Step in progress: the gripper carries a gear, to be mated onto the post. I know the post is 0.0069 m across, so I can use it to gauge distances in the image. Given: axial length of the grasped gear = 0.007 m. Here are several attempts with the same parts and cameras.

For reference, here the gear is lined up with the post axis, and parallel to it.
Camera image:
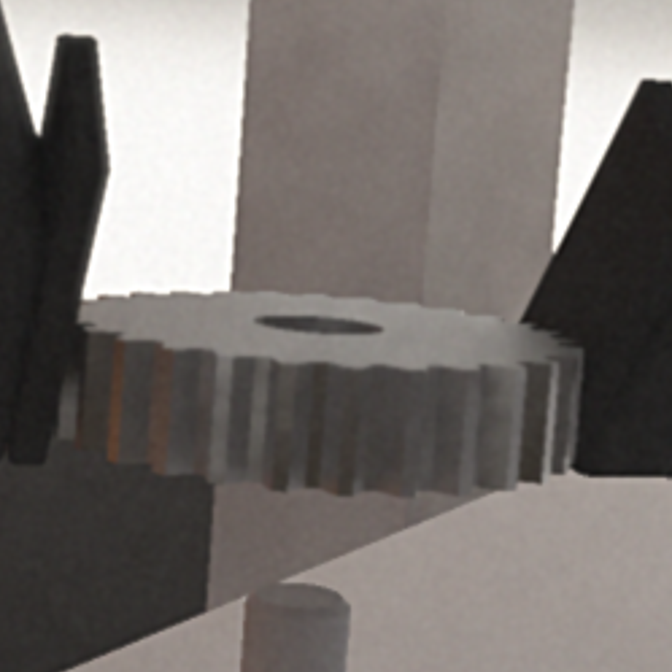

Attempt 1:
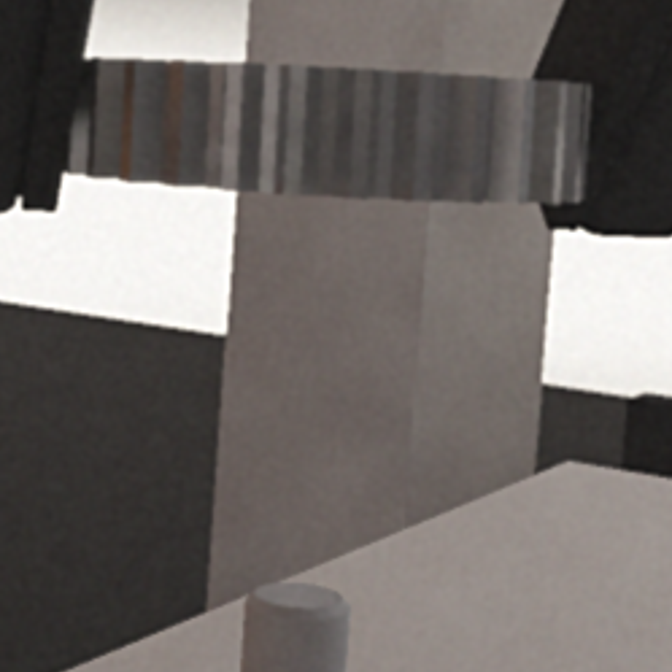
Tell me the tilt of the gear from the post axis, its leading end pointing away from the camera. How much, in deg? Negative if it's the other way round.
-0.7
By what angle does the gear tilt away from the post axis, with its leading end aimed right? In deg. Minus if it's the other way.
1.1
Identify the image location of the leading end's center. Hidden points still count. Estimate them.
(321, 183)

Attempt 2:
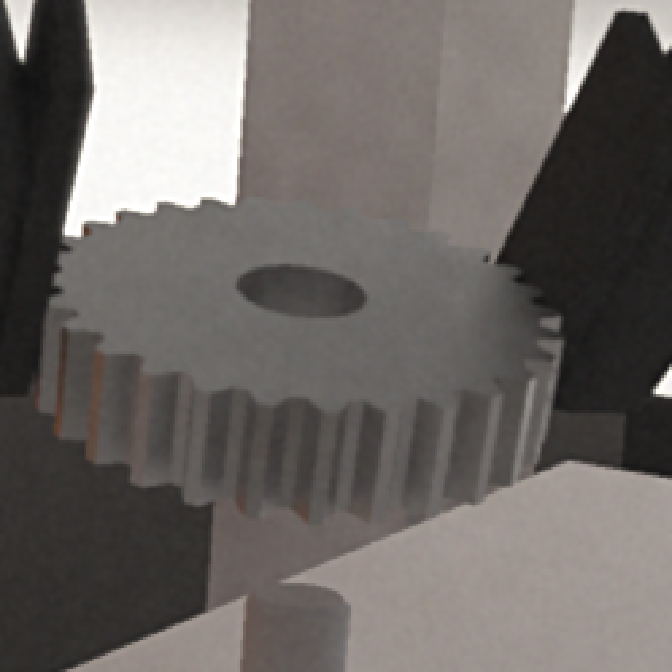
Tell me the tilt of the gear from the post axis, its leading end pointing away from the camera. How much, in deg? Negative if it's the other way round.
16.3
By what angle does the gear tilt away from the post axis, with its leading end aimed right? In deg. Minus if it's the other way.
-2.8
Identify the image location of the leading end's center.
(289, 391)

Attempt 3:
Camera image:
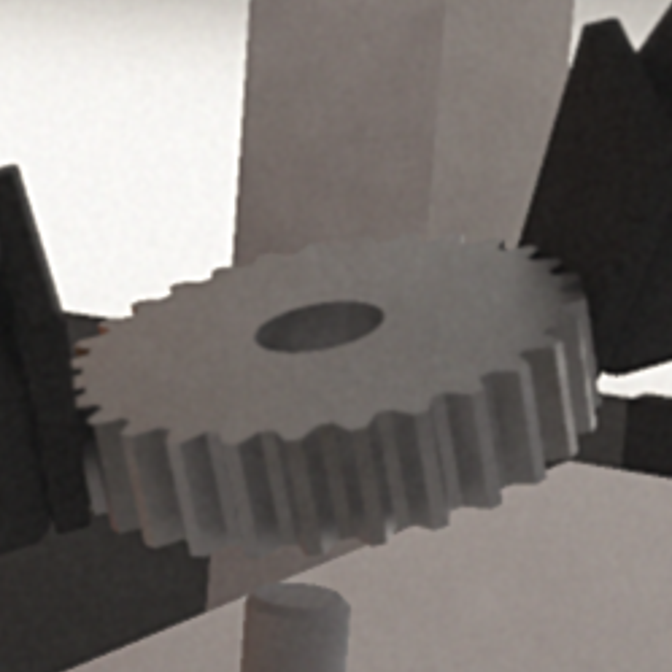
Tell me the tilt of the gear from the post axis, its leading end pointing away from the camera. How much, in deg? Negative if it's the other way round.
13.7
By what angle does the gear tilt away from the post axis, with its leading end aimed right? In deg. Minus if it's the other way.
13.8
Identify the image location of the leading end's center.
(338, 428)

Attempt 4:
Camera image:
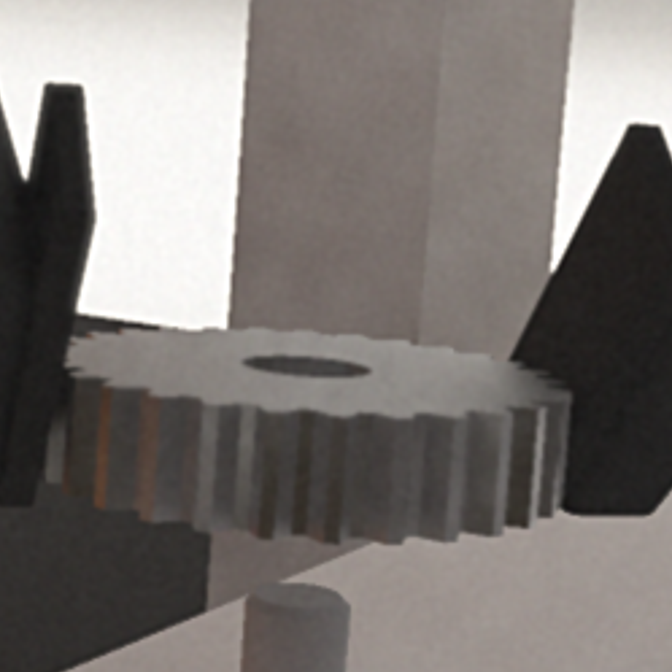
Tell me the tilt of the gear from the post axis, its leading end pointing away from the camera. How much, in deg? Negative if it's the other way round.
0.0
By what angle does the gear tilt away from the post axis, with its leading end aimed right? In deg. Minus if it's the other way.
0.1
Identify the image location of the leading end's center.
(298, 476)

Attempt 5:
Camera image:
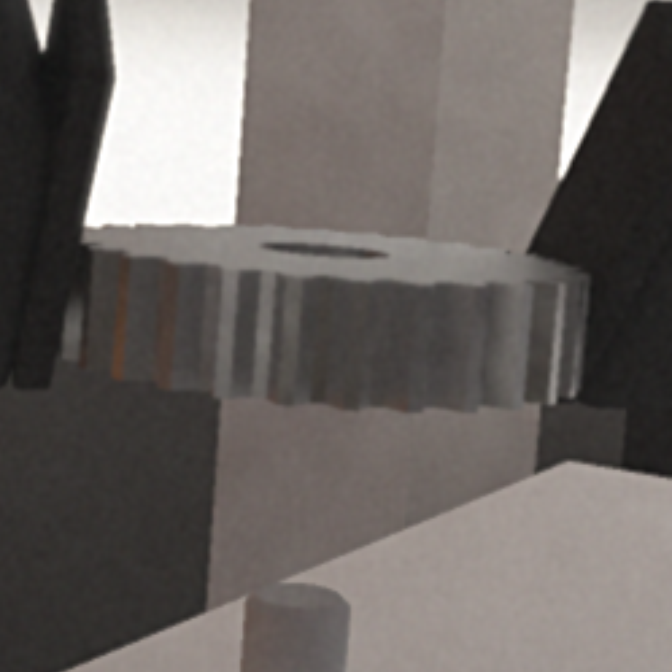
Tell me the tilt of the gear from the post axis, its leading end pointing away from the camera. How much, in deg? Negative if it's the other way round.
0.0
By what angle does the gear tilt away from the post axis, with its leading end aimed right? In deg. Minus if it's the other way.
-0.2
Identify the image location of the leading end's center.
(315, 361)
